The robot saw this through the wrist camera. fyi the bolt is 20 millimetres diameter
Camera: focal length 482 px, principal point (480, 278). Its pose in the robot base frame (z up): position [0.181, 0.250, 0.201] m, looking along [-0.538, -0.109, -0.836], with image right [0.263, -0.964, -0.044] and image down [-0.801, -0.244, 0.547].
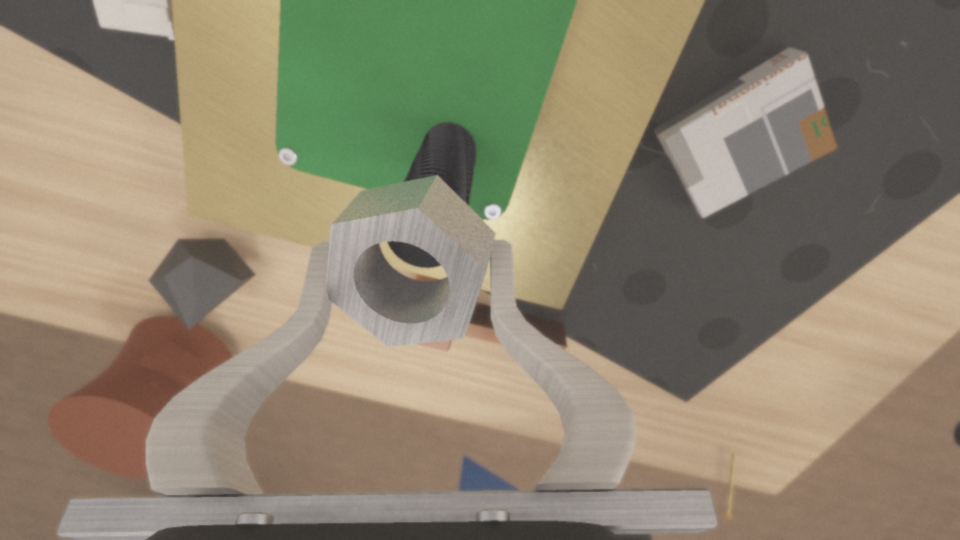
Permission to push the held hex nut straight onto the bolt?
Not yet. Tilt the held hex nut's tail end 5° right and 2° toward the camera, pivoting on its leading end. Then guide it straight on.

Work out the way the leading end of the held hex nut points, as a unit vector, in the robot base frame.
[0.03, -0.09, -1.00]

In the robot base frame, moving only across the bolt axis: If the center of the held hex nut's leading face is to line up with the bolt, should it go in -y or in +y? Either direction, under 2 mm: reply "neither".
neither

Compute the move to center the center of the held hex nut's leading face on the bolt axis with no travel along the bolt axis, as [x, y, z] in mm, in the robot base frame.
[0.2, 0.1, 0.0]
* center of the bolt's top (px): (423, 236)
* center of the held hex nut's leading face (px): (421, 244)
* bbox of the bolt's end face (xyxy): [386, 202, 459, 267]
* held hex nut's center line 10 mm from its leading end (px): (410, 266)
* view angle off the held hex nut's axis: 33°
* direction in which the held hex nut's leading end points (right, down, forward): [0.14, -0.55, 0.83]
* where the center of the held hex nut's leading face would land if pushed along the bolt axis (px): (423, 236)
